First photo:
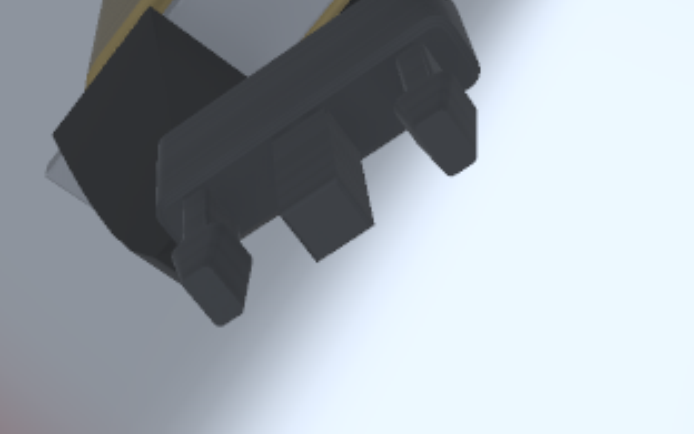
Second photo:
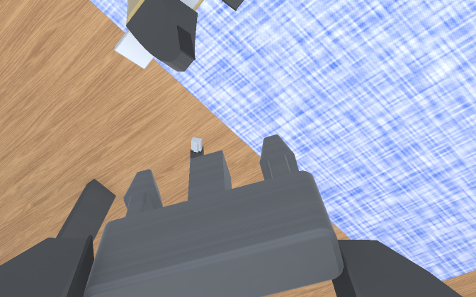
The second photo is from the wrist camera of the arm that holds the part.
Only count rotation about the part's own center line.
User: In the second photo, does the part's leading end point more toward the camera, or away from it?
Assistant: away
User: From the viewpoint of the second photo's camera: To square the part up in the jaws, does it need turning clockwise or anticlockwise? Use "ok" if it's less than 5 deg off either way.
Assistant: clockwise
